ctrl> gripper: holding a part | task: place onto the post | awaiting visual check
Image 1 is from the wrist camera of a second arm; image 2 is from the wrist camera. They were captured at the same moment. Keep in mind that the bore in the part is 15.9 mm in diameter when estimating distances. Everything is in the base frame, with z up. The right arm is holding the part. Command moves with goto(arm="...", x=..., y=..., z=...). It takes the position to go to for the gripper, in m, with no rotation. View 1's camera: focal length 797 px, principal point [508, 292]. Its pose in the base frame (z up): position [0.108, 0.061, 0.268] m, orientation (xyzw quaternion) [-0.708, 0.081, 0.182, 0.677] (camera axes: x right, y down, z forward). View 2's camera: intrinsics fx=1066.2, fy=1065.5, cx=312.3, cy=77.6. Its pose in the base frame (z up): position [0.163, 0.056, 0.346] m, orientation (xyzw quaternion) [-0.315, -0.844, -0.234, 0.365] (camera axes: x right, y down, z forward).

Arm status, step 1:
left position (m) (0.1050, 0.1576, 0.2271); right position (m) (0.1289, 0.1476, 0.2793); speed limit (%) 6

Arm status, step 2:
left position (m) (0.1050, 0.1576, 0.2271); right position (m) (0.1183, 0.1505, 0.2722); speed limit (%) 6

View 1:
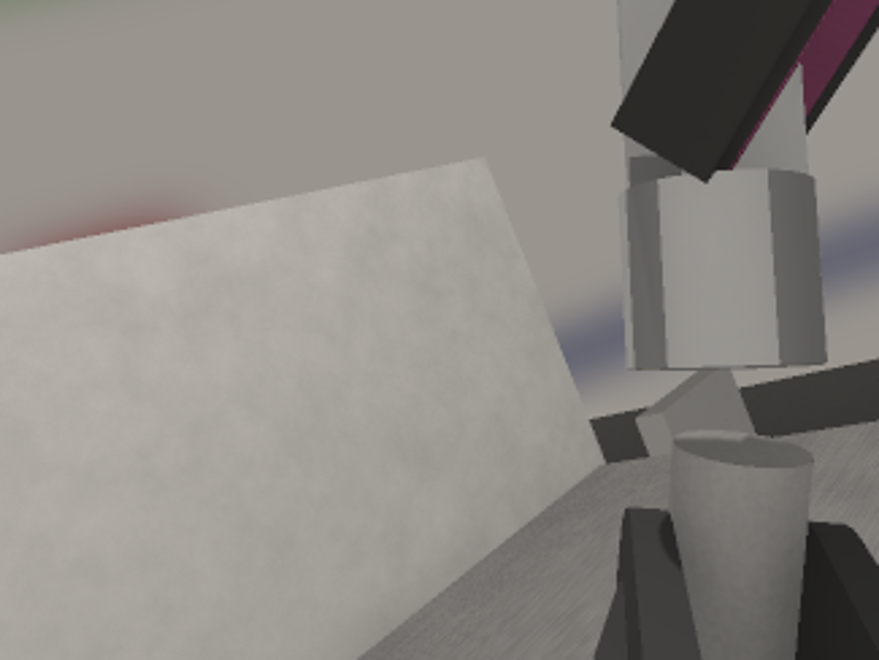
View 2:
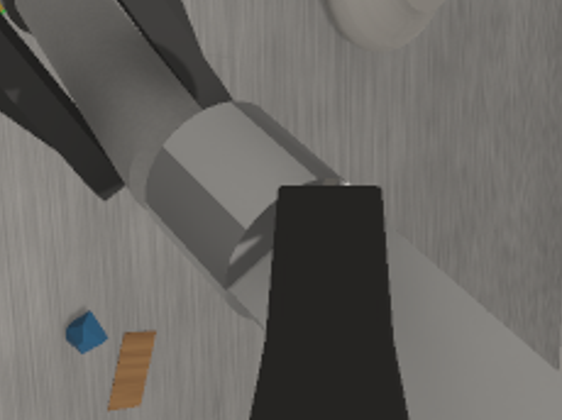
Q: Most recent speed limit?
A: 6%

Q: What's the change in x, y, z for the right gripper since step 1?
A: (-0.0106, 0.0029, -0.0071)

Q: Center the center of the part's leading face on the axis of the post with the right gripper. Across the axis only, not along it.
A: goto(arm="right", x=0.1213, y=0.1556, z=0.2708)
